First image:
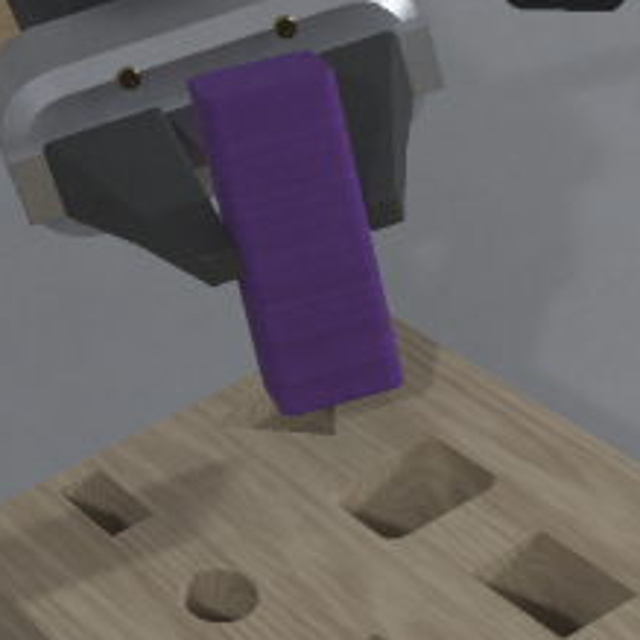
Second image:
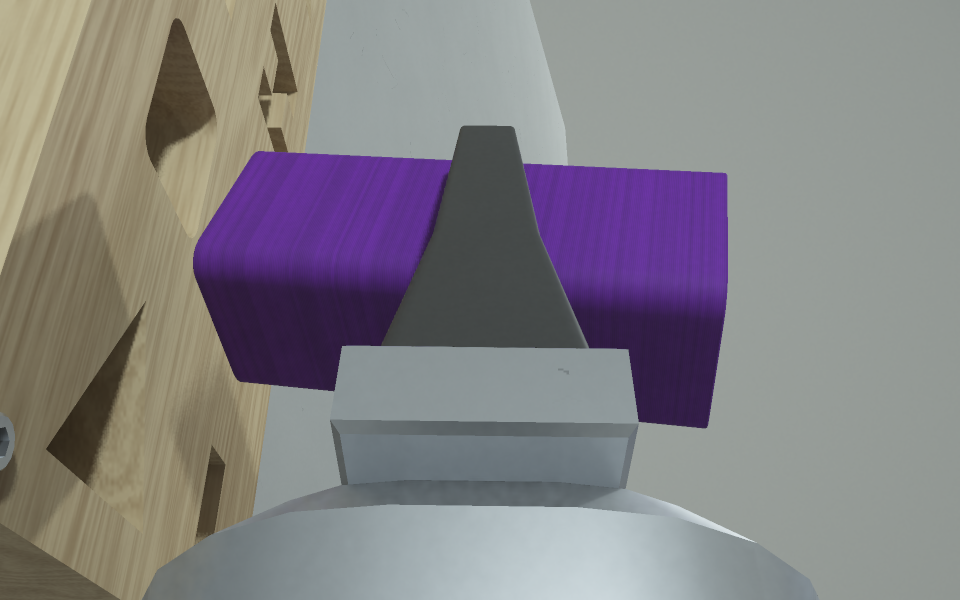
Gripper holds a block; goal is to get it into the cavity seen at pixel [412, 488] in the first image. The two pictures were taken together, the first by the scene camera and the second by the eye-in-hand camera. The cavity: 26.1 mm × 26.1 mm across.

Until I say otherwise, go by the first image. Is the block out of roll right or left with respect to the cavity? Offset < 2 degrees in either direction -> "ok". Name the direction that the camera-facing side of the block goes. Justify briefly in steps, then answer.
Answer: Across its tip, its midline runs from (272, 401) to (394, 368)
Matched to the cavity, that would run from (278, 405) to (388, 364)
So it's rolled about 16° left
Answer: left

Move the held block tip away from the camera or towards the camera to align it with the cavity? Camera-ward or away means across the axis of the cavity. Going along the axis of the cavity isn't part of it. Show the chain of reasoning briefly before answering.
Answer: The first image: tip at (333, 384), cavity at (412, 488)
The second image: tip at (250, 266), cavity at (185, 131)
Let g be the gap along the axis, d the offset away from the first image's camera, and s the offset to the right in the first image
s ≈ -8.8 mm
In the first image it looks 24.1 mm out along the axis: 0.85 g + 0.53 d + 0.01 s = 24.1
In the second image it looks 7.7 mm out along the axis: 0.95 g - 0.28 d - 0.14 s = 7.7
Solving: g = 13.8 mm, d = 23.6 mm
Answer: towards

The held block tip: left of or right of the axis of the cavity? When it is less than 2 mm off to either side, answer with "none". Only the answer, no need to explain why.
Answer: left

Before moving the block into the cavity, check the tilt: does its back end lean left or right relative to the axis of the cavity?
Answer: right

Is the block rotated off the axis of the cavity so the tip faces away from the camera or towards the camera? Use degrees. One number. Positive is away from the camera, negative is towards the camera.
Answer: -11

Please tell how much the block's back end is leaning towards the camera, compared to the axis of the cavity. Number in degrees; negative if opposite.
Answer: -11
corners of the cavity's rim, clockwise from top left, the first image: (323, 495), (433, 435), (503, 481), (391, 544)
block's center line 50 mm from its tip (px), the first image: (275, 141)
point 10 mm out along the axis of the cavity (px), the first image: (400, 445)
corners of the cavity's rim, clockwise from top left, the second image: (176, 5), (219, 123), (193, 248), (140, 141)
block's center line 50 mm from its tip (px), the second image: (610, 293)
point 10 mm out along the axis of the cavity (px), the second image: (250, 132)
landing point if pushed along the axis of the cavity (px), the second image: (151, 265)
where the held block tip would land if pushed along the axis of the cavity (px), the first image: (351, 442)
